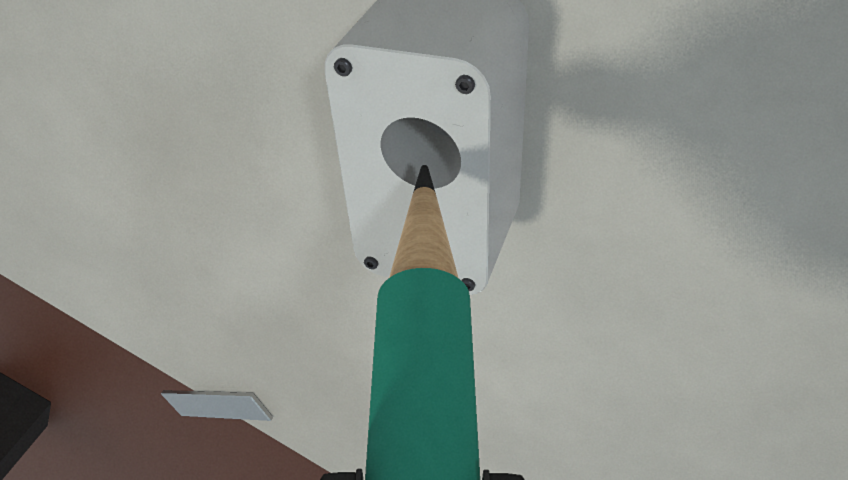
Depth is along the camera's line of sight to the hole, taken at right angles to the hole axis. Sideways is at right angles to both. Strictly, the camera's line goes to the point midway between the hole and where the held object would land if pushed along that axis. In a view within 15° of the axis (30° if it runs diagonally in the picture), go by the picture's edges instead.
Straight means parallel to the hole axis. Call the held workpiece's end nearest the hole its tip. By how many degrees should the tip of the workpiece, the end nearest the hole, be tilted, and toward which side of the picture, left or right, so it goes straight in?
18° to the right
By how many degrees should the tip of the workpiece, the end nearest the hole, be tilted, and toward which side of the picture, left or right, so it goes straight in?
18° to the right
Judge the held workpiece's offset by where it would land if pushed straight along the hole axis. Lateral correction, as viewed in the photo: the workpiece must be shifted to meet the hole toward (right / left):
Left
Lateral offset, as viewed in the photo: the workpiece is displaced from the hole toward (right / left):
Right
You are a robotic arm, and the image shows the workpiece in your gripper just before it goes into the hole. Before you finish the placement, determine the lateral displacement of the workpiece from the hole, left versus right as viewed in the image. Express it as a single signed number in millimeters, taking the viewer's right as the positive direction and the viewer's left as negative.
+2.5 mm
